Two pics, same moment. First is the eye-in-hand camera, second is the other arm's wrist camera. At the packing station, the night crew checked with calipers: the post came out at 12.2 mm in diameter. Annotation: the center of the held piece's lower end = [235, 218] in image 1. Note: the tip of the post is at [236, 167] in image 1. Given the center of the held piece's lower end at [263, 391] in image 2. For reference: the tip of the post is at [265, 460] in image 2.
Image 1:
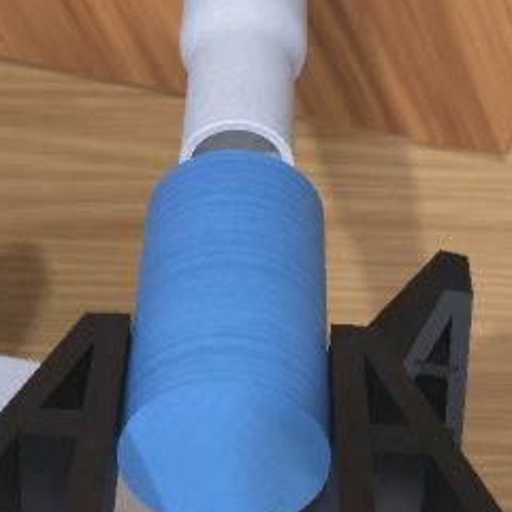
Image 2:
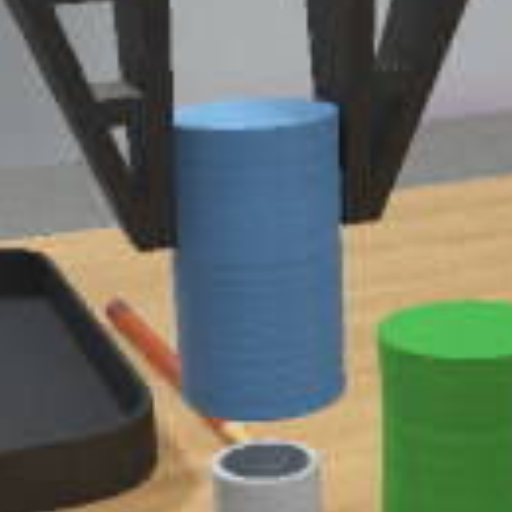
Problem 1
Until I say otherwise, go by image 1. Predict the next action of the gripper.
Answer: It's lined up and straight, so push it straight on.
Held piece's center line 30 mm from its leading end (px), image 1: [224, 454]
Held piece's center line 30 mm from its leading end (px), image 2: [249, 117]
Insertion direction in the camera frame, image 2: [0.05, 0.94, 0.34]
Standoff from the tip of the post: 8.1 mm
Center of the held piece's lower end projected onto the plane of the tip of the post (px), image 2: [266, 459]
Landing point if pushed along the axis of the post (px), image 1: [238, 167]
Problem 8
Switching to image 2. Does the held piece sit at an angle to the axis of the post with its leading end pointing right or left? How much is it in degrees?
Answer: 0°
